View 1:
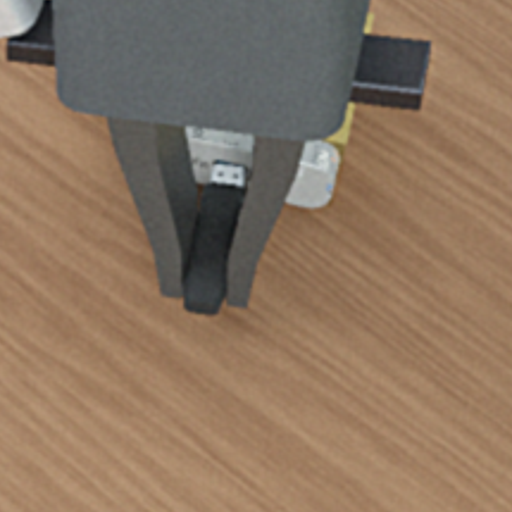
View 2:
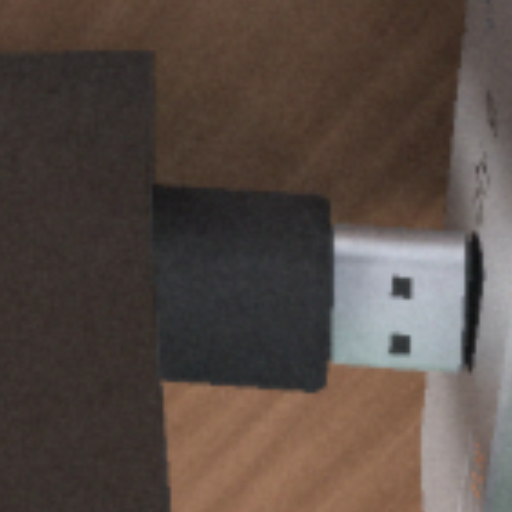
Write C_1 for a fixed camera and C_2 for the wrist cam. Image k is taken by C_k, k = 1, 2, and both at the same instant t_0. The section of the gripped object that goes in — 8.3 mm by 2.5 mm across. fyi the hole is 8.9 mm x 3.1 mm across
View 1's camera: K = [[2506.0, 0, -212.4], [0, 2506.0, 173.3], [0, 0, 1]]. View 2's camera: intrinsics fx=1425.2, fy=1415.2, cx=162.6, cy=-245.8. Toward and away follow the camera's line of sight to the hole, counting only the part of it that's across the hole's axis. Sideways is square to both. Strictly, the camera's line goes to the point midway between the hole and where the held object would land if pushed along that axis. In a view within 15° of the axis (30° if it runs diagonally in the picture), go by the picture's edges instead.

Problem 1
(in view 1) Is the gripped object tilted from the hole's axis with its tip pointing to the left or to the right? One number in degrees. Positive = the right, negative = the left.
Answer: -2.1
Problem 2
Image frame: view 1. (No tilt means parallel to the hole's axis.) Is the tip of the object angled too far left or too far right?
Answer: Too far left
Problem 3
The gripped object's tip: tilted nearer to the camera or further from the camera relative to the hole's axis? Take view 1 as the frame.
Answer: Nearer
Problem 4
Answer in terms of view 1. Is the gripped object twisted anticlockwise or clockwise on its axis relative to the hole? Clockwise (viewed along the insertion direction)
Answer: Anticlockwise
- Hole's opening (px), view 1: (230, 167)
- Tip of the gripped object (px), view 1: (230, 168)
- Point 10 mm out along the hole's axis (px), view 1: (223, 195)
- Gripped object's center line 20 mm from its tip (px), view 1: (216, 232)
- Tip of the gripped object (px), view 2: (466, 303)
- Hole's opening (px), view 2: (472, 303)
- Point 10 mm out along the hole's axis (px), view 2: (277, 304)
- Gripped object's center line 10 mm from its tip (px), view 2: (271, 290)
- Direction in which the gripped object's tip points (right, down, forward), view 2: [0.99, 0.02, -0.13]
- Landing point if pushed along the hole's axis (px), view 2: (472, 303)
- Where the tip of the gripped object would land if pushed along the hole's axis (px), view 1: (230, 167)
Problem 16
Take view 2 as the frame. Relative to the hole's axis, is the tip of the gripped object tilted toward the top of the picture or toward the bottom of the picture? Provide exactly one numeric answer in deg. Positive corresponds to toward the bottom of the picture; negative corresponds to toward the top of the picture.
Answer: 4.2
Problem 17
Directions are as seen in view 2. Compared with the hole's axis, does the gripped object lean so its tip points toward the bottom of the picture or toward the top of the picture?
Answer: Down
